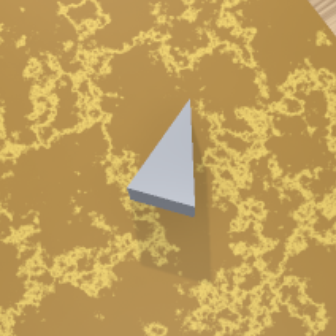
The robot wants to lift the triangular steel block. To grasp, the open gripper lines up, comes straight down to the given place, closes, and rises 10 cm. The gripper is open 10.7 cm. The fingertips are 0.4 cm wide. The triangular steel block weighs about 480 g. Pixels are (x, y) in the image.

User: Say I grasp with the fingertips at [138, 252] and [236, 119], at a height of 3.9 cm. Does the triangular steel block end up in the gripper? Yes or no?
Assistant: No
